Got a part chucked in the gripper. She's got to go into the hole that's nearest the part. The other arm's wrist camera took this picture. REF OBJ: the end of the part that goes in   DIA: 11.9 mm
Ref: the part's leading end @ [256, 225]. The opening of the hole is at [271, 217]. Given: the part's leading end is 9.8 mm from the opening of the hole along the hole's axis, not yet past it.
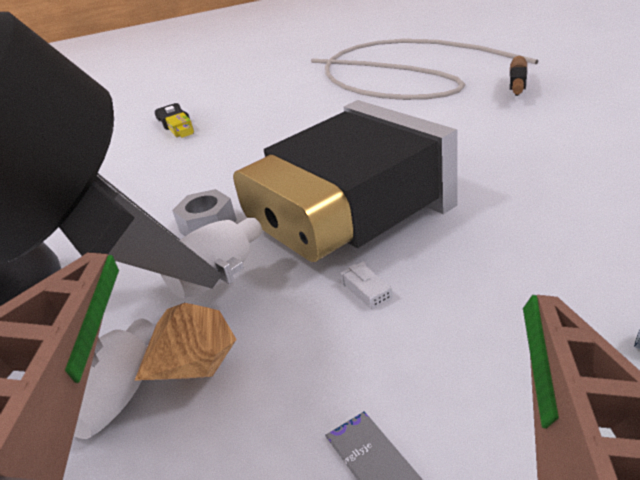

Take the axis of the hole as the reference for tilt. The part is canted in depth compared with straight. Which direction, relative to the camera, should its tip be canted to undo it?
Toward the camera
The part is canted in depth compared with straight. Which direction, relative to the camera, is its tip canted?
Away from the camera
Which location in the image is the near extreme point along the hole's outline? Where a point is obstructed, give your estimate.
[275, 215]
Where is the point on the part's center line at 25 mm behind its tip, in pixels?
[219, 248]
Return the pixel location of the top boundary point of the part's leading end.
[251, 218]
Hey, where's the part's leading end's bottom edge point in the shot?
[260, 232]
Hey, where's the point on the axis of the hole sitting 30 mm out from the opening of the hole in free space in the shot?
[224, 242]
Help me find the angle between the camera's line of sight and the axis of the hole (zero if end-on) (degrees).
67°
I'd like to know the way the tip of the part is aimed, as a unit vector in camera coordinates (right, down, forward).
[0.70, -0.49, 0.52]
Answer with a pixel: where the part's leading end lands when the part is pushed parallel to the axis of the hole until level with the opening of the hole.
[271, 217]
